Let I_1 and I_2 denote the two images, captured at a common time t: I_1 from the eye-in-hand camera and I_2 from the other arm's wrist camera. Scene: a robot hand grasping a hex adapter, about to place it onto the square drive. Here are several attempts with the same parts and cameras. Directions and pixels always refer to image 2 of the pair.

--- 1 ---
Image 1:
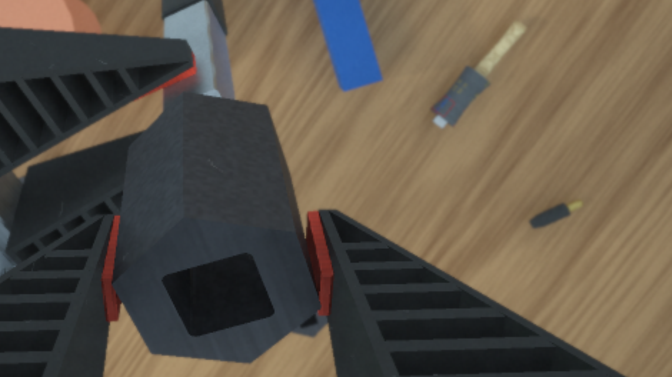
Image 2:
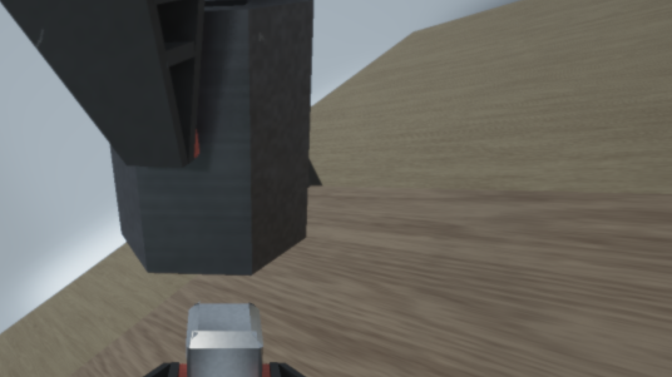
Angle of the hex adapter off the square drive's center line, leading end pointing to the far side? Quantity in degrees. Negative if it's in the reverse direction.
0
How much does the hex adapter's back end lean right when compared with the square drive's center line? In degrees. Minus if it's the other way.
-2
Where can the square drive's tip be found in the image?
(224, 316)
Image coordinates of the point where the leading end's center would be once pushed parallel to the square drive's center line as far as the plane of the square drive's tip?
(212, 310)
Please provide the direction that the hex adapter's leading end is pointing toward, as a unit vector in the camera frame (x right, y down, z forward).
[0.04, 0.88, 0.47]

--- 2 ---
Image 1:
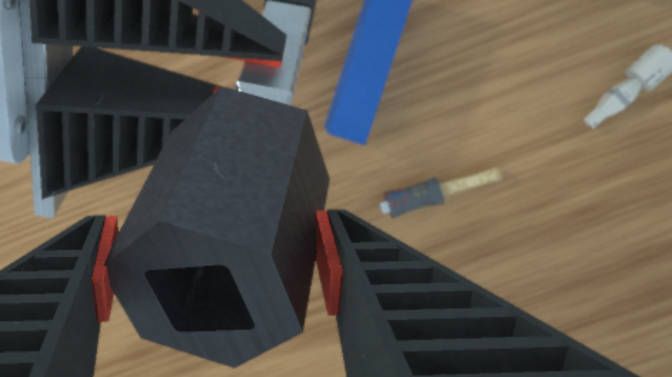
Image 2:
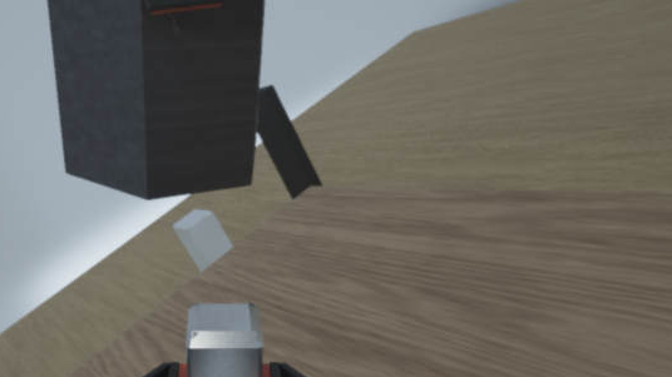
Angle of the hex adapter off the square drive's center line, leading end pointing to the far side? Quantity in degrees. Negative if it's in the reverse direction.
+2
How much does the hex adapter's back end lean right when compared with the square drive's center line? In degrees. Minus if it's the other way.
+2
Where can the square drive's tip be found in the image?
(224, 316)
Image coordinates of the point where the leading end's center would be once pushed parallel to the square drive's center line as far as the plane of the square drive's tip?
(173, 312)
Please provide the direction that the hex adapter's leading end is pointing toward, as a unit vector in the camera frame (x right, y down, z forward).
[-0.04, 0.86, 0.50]
